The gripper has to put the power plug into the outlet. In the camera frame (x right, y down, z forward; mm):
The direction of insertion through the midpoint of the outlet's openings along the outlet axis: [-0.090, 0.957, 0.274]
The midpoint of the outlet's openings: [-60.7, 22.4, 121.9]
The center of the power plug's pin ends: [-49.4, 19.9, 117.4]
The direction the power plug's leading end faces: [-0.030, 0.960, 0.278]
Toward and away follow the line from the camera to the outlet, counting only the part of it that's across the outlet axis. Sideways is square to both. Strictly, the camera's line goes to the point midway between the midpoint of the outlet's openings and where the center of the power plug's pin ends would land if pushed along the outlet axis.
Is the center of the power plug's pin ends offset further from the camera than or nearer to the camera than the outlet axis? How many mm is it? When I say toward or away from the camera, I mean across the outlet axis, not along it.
Nearer, 8 mm
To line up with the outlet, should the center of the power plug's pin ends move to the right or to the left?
Left
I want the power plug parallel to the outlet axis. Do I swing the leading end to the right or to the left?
Left
